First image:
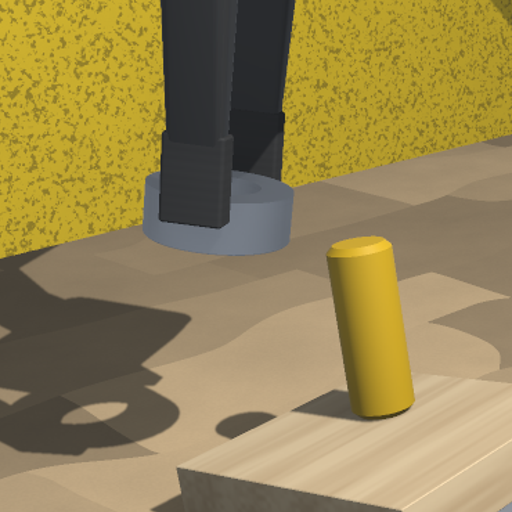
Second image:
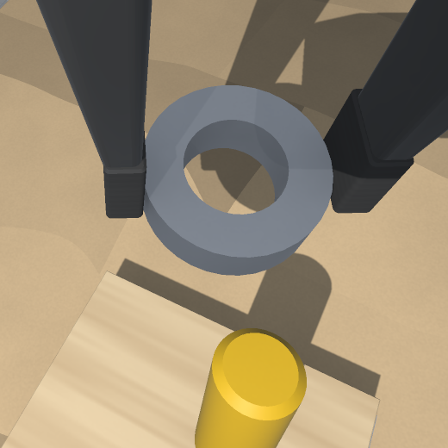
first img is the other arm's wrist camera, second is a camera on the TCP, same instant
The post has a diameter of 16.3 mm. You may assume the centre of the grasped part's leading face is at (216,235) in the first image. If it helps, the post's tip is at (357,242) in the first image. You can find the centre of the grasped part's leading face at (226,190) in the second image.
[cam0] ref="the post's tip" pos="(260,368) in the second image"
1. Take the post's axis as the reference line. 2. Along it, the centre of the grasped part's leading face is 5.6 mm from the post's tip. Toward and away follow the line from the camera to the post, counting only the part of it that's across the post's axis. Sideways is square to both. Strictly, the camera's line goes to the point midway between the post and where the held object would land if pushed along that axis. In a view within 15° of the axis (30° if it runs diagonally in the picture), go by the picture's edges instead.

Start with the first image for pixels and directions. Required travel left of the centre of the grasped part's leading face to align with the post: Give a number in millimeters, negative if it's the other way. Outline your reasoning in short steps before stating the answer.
Leading end at (216,235), post at (357,242)
Gap along the axis ≈ 5.6 mm
Pushed straight on, it lands at (221,257)
Its miss has a component of 137.4 px left
Scale that way ≈ 4.14 px/mm
Offset = 137.4 / 4.14 = 33.2 mm
Final answer: -33.2
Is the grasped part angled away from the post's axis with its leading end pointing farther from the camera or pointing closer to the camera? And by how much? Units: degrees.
farther, 5 degrees
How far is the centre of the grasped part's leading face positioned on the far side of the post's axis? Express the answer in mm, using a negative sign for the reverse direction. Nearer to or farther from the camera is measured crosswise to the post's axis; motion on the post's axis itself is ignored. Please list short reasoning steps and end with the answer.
The first image: leading end at (216,235), post at (357,242)
The second image: leading end at (226,190), post at (260,368)
Let g be the gap along the axis, d the offset away from the first image's camera, and s the offset to the right in the first image
s ≈ -33.2 mm
In the first image it looks 6.9 mm out along the axis: 0.98 g + 0.19 d + 0.01 s = 6.9
In the second image it looks -18.1 mm across the axis (right is positive): 0.68 d + 0.73 s = -18.1
Solving: g = 5.6 mm, d = 9.0 mm
Final answer: 9.0
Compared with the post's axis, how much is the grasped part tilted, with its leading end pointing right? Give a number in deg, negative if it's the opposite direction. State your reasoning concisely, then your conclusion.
Leading end at (216,235)
10 mm back along its center line: (219,195)
If it were straight, that would be at (209,195)
The difference has a component of 10.2 px right
At about 4.21 px/mm, that's 10.2 / 4.21 = 2.4 mm
Its back end leans asin(2.4 / 10) = 14° that way, so its leading end points left
Final answer: -14
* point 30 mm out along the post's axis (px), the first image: (338,120)
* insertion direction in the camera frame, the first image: [0.12, 0.96, 0.24]
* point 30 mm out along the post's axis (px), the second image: (293,282)
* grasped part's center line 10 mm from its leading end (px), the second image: (233,170)
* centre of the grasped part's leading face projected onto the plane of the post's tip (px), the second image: (223,206)
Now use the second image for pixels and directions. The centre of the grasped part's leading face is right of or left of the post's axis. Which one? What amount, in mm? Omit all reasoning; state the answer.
left, 13.9 mm
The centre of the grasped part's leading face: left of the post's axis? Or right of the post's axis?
left
